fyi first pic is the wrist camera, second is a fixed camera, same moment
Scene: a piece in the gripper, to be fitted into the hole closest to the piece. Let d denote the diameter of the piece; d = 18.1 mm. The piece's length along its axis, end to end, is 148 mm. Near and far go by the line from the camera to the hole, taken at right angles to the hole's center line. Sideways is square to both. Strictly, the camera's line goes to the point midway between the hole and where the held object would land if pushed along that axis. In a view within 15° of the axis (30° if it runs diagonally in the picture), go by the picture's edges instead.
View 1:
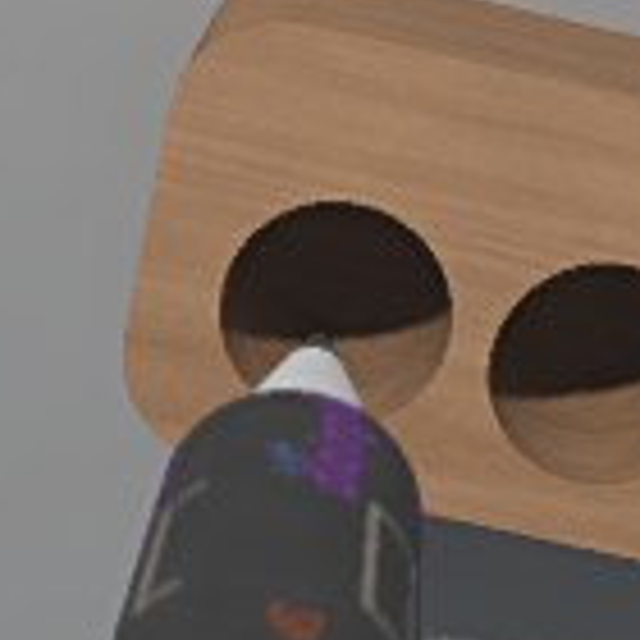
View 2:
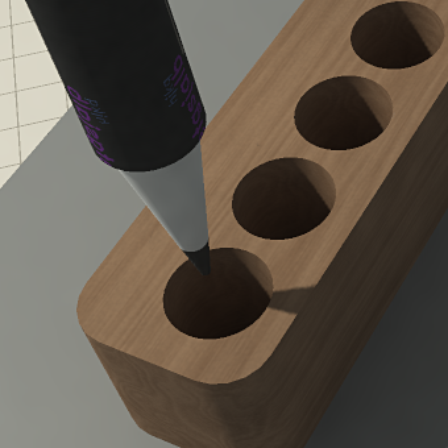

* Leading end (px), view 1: [318, 343]
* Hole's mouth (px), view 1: [335, 315]
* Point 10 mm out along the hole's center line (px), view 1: [331, 348]
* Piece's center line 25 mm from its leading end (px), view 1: [302, 439]
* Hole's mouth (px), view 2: [218, 292]
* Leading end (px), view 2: [205, 271]
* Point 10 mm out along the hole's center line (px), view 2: [206, 262]
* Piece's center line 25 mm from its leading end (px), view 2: [172, 188]
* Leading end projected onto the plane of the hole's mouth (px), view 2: [216, 297]
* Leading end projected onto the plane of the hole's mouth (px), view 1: [323, 315]
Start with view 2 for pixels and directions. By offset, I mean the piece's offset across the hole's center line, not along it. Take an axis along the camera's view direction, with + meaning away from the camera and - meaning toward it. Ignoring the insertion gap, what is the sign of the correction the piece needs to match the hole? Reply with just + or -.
+
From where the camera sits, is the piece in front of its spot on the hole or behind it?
in front
